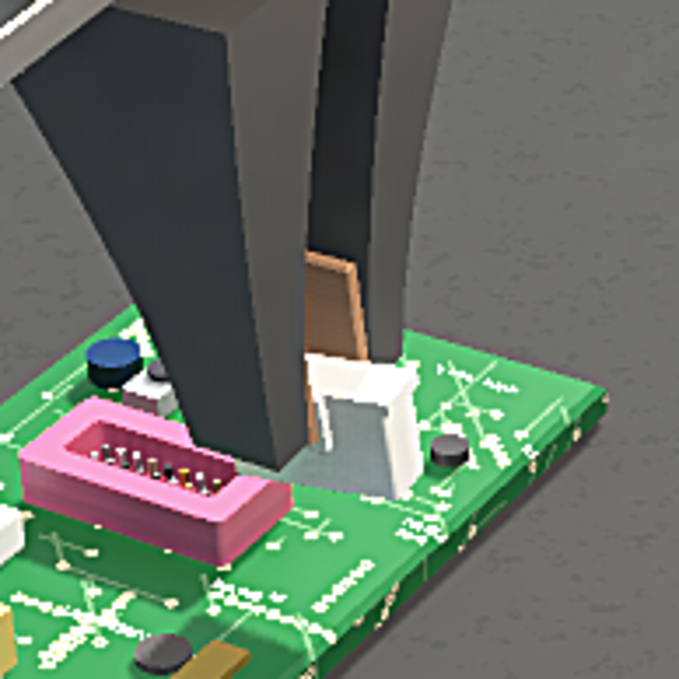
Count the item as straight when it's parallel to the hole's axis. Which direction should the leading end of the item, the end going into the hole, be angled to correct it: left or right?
left

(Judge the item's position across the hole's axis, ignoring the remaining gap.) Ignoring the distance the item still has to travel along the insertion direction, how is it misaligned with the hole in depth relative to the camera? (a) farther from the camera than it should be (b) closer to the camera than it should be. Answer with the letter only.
b

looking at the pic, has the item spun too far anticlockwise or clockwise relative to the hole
anticlockwise

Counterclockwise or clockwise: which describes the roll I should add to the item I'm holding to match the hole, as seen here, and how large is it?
Clockwise, 6°.

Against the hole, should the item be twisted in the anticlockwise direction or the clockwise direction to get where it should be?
clockwise

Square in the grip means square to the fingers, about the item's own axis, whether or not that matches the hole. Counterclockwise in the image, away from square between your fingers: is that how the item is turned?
Yes

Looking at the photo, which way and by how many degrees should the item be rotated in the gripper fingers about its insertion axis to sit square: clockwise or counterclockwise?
clockwise, 7°

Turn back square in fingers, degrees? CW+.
+7°

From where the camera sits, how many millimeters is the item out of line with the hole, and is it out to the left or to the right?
22.0 mm, to the right

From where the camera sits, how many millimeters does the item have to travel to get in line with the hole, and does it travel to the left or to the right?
22.0 mm, to the left

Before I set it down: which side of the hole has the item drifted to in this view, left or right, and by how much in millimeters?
Right, 22.0 millimeters
